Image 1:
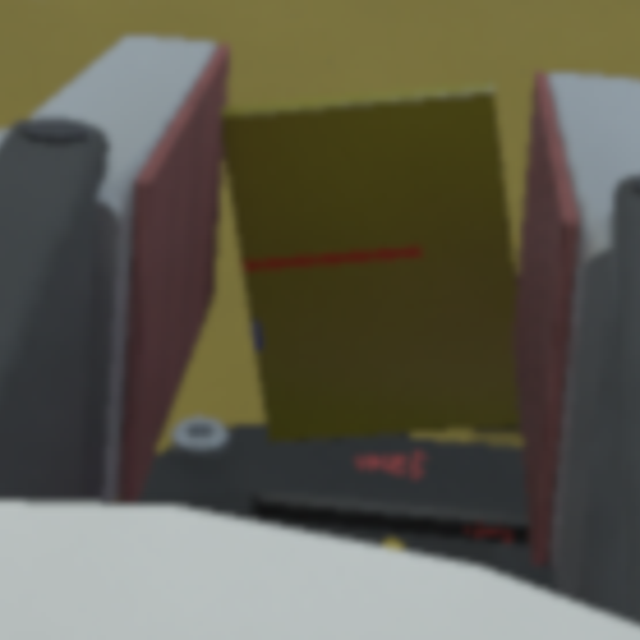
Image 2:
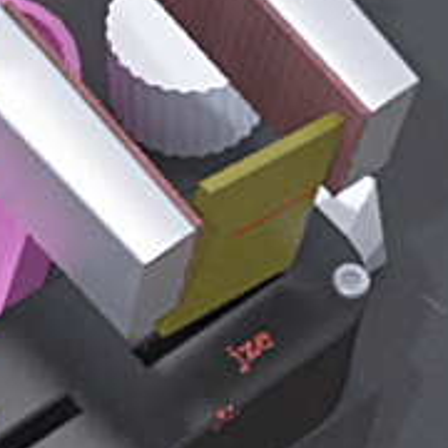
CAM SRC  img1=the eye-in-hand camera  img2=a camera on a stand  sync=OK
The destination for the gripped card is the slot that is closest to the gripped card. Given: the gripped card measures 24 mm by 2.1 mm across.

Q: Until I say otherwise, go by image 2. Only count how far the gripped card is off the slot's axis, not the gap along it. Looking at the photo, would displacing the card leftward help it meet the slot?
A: Yes

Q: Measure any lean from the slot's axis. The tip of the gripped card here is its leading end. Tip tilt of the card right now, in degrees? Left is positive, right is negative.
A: +7.1°

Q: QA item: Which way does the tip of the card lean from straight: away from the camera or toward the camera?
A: The tip leans 7.0° toward the camera.

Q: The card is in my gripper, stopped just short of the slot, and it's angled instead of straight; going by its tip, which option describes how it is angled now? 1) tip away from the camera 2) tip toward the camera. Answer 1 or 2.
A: 2

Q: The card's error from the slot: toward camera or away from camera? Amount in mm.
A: Toward camera, 2 mm.

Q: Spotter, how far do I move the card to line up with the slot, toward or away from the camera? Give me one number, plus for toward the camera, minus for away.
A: -2 mm
